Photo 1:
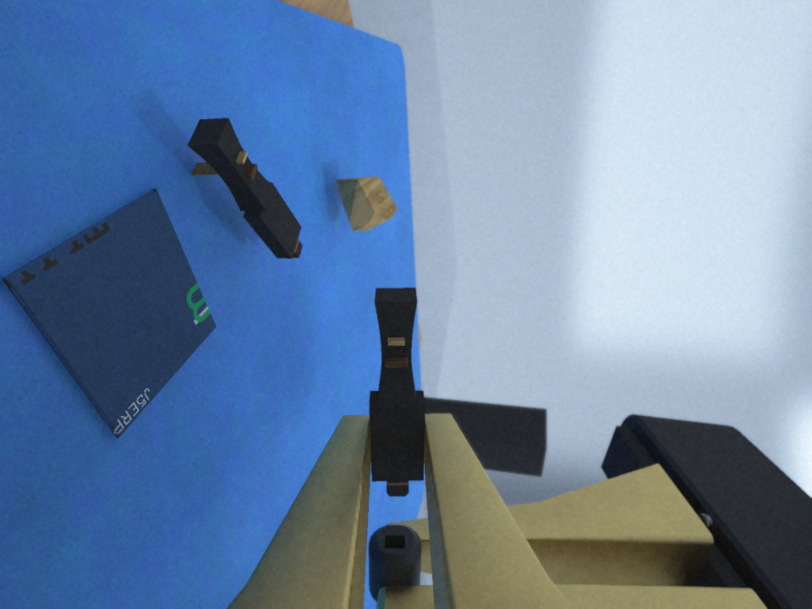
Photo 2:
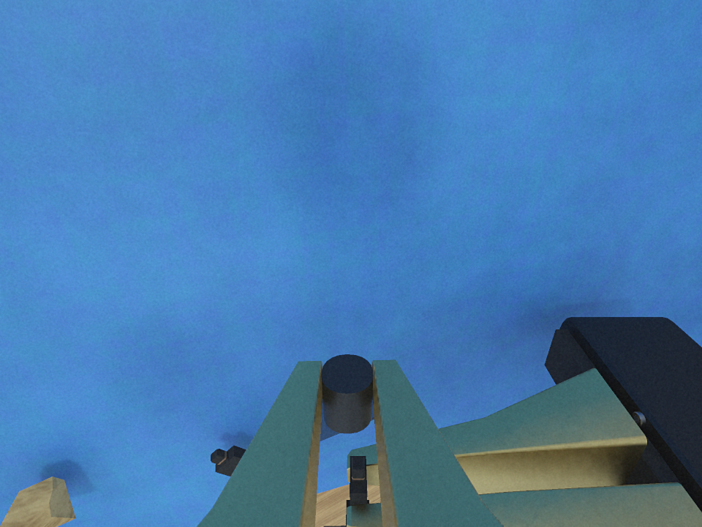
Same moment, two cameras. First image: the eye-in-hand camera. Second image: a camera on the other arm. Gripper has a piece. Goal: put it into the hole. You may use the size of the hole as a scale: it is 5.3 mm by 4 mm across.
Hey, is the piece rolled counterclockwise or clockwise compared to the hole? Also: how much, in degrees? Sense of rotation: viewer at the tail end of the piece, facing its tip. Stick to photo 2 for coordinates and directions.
1 degree counterclockwise
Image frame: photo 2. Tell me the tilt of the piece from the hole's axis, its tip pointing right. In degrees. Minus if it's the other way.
0
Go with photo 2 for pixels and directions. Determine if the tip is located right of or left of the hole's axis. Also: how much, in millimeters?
2 mm right
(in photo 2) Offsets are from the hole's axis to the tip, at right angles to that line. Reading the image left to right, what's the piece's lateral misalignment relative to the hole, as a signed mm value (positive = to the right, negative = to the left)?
+2 mm
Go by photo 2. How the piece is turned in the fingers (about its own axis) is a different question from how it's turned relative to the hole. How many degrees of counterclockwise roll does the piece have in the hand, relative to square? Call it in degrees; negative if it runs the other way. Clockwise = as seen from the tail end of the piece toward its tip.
0
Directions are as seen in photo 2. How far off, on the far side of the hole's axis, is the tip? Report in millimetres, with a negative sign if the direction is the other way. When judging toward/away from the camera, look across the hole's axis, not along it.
-1
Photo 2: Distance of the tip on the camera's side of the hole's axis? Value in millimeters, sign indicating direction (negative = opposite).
1
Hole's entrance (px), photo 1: [394, 541]
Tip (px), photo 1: [397, 491]
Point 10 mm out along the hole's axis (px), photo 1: [395, 511]
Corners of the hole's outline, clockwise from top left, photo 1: [384, 535], [405, 535], [405, 548], [383, 548]
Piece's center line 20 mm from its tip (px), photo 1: [397, 419]
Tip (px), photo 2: [358, 462]
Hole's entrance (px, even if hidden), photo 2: [350, 416]
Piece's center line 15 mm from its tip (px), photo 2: [358, 492]
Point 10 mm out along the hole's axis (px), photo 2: [350, 441]
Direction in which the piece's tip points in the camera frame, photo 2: [0.00, -0.87, -0.50]
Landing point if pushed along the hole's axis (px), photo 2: [358, 418]
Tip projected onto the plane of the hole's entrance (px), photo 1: [396, 549]
